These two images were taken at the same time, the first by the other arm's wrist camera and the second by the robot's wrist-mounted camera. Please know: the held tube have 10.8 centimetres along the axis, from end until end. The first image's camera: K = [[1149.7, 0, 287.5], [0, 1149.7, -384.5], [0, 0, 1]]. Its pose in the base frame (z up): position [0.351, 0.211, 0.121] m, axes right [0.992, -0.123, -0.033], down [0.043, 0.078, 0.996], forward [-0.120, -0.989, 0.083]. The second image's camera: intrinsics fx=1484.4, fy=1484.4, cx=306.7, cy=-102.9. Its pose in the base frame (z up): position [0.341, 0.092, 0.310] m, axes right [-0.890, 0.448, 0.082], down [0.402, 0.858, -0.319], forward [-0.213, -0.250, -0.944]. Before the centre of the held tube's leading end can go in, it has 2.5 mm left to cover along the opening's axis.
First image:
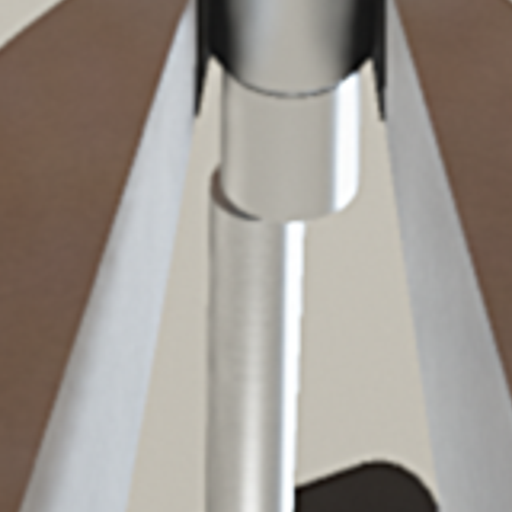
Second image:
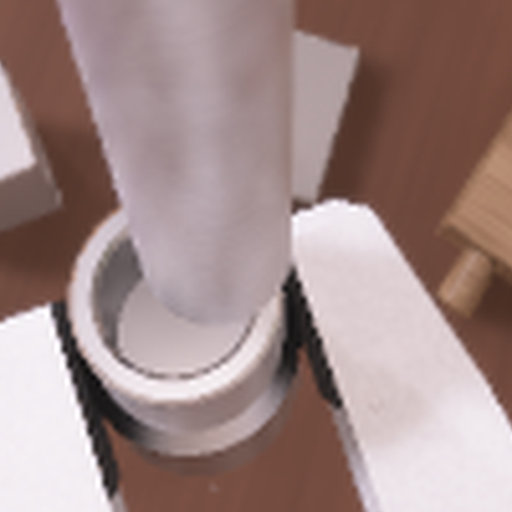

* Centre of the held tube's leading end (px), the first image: (256, 183)
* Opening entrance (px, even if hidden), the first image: (288, 174)
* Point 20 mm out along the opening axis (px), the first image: (286, 318)
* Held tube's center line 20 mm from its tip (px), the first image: (252, 318)
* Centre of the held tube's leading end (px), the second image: (216, 248)
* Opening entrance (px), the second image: (175, 293)
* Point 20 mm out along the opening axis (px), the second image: (153, 225)
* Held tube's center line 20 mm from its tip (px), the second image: (202, 157)
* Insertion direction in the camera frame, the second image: [-0.01, 0.45, 0.89]
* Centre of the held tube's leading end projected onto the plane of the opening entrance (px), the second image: (217, 256)
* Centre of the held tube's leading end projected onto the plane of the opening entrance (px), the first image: (256, 165)

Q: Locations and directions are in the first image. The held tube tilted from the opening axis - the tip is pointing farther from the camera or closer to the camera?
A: Closer

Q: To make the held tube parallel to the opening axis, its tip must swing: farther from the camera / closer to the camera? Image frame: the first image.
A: Farther

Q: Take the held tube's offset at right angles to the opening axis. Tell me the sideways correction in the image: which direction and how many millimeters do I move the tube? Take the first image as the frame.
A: Right, 3.8 mm

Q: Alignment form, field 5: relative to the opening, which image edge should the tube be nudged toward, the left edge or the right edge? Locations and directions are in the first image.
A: Right edge

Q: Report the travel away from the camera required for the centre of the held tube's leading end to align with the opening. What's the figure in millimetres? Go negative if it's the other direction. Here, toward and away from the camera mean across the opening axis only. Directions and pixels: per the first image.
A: -1.5

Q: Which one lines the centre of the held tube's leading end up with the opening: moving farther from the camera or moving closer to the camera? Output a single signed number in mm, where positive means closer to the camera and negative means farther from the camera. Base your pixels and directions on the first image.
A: 1.5

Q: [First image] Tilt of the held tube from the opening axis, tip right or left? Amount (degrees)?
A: 1° right
